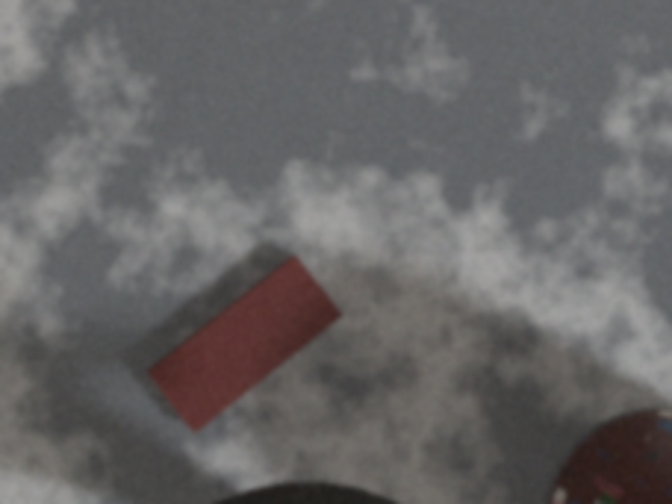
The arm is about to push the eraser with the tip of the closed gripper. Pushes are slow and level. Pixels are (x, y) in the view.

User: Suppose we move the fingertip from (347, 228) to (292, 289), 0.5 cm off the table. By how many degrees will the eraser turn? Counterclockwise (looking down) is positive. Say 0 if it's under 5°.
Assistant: 0
